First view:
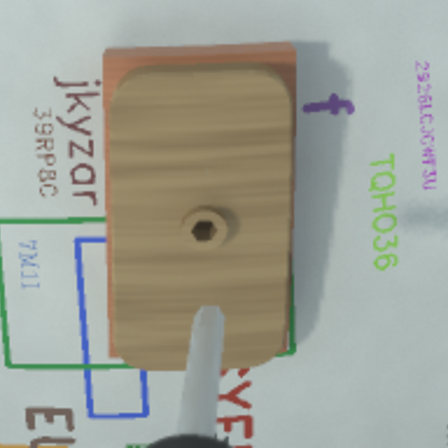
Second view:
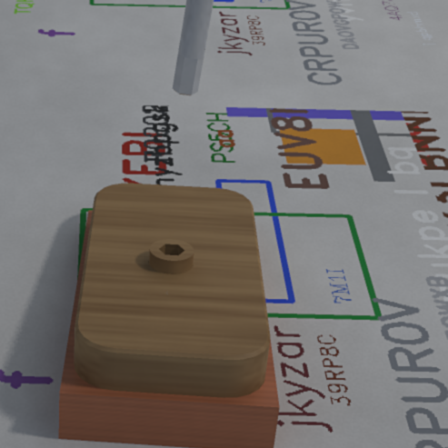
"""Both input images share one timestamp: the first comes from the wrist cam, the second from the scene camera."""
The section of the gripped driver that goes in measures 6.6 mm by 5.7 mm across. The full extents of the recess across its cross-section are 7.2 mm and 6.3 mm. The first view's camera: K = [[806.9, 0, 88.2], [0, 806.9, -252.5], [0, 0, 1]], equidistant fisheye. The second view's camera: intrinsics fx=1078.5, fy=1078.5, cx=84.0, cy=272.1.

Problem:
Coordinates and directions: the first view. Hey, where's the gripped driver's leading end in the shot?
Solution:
[209, 315]
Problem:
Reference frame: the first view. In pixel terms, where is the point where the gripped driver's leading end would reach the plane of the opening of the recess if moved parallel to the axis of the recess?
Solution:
[203, 233]
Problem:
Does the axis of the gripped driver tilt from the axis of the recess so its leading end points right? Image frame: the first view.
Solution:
Yes
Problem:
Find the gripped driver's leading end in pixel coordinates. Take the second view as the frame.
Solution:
[184, 91]
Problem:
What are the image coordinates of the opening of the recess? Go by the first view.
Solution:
[204, 231]
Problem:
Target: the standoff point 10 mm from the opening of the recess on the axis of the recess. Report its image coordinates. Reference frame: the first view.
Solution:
[205, 246]
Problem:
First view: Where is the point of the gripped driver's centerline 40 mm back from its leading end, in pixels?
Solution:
[197, 418]
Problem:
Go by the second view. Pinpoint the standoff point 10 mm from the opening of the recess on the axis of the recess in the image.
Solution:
[174, 217]
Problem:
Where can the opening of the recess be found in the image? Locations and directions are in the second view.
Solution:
[171, 249]
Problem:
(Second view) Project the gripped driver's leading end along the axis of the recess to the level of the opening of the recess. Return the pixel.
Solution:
[172, 248]
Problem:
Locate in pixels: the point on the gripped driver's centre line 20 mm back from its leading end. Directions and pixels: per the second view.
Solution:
[197, 15]
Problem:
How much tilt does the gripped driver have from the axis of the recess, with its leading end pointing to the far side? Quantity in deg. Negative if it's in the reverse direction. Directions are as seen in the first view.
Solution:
1
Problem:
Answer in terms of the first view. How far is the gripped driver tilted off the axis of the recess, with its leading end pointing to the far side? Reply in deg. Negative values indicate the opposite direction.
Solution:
1
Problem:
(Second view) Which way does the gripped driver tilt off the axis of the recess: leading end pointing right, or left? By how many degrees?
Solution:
Left, 5 degrees
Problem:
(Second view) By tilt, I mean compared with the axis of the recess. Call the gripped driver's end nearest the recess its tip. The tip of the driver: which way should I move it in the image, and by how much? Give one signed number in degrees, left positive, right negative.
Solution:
-5°
